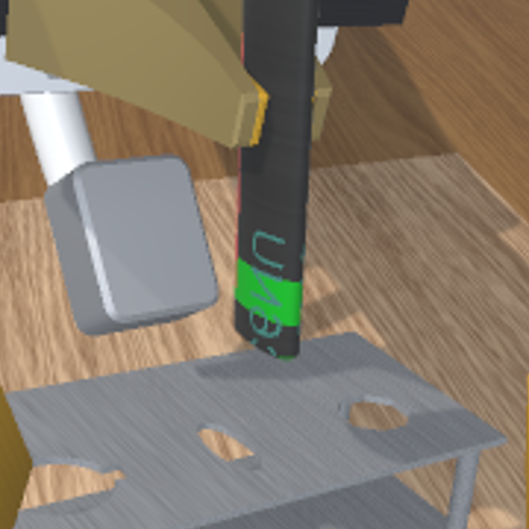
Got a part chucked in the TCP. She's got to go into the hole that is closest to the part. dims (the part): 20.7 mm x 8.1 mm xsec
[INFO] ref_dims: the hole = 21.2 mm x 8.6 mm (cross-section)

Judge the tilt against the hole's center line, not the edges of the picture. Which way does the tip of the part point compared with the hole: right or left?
Right

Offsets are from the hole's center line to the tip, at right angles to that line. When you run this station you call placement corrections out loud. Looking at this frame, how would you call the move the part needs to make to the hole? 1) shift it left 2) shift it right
1

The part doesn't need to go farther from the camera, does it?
Yes, it does.

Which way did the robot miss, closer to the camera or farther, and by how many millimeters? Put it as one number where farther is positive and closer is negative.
-2.6 mm

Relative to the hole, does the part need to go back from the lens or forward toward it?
Back from the lens, 2.6 mm.
